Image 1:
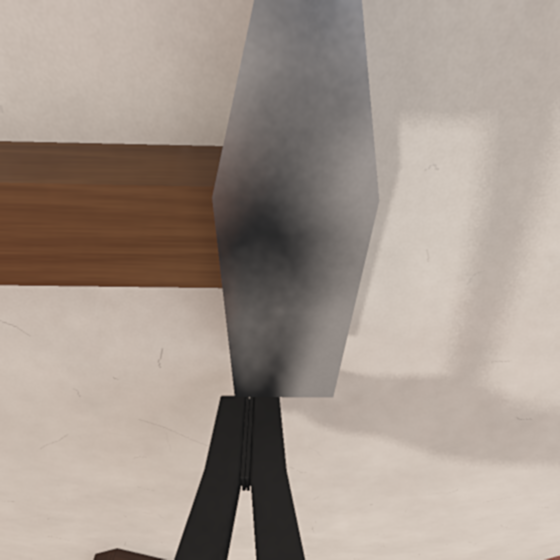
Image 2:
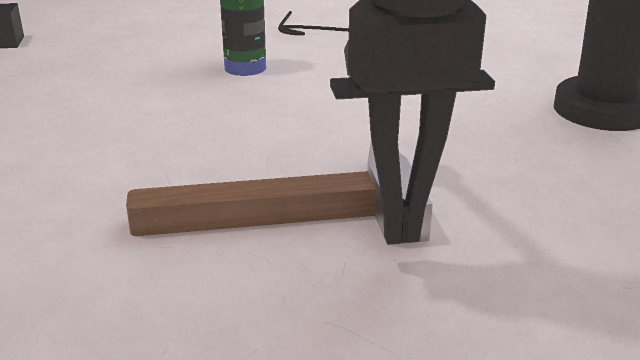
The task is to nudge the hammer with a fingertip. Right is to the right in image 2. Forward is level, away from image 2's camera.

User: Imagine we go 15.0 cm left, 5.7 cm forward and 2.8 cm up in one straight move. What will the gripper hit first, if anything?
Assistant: Nothing
